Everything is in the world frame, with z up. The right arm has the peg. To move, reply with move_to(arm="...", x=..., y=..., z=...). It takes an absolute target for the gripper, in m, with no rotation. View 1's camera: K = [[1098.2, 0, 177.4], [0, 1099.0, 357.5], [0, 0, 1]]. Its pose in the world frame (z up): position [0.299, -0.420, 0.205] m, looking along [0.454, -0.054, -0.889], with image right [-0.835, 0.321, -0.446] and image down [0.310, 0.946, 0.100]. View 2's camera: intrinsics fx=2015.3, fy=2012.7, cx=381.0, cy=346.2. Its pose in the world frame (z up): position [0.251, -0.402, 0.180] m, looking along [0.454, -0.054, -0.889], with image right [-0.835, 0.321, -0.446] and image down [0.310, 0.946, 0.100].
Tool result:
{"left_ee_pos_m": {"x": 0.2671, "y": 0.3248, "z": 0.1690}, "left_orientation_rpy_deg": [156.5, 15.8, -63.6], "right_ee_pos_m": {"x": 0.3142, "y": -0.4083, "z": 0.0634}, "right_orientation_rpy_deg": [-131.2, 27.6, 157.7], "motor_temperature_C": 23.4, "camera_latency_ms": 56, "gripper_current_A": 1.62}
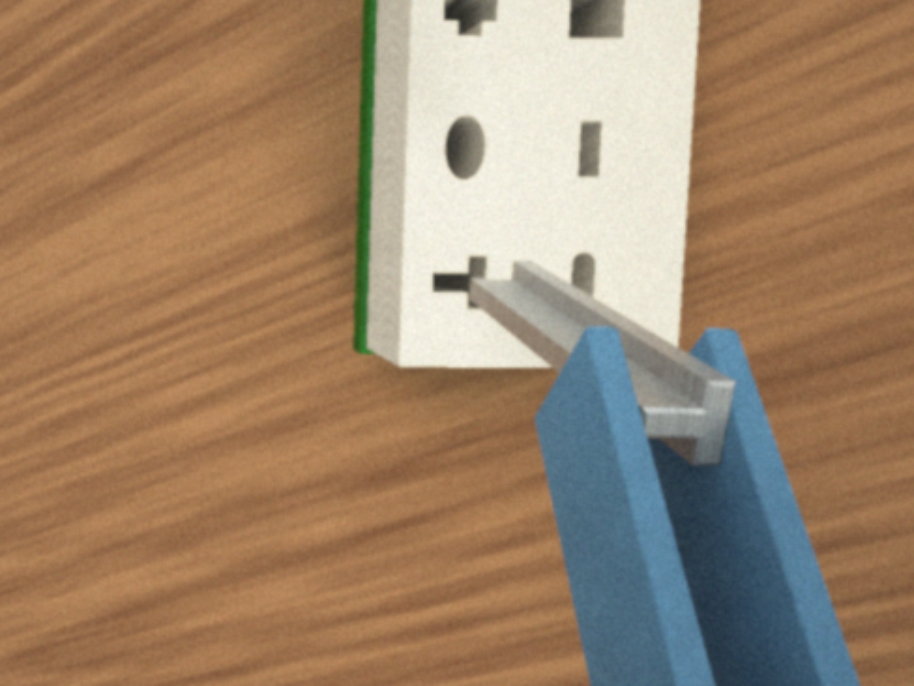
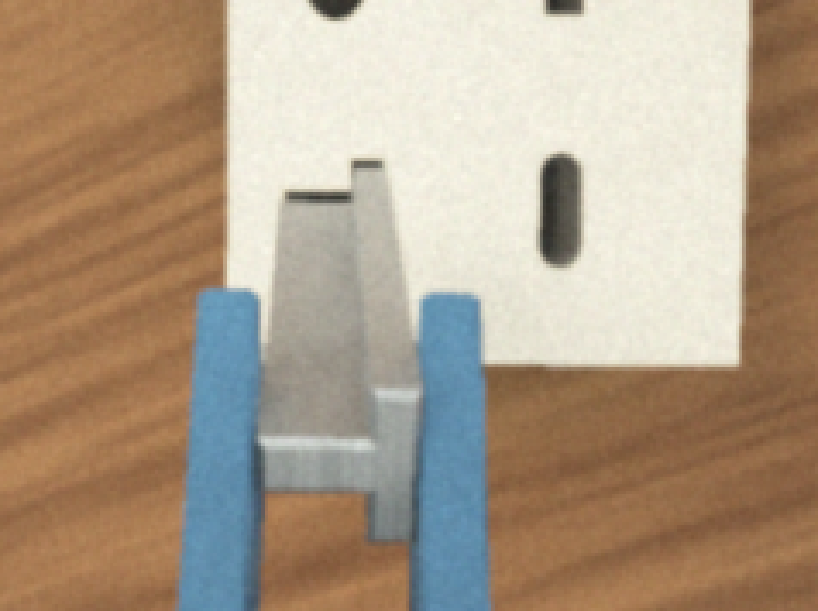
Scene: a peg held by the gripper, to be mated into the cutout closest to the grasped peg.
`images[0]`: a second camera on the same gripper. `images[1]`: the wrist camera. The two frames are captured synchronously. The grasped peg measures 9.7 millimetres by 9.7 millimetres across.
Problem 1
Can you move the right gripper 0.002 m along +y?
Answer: move_to(arm="right", x=0.3142, y=-0.4063, z=0.0634)
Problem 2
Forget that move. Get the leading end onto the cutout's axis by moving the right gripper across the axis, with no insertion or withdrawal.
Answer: move_to(arm="right", x=0.3143, y=-0.4082, z=0.0634)
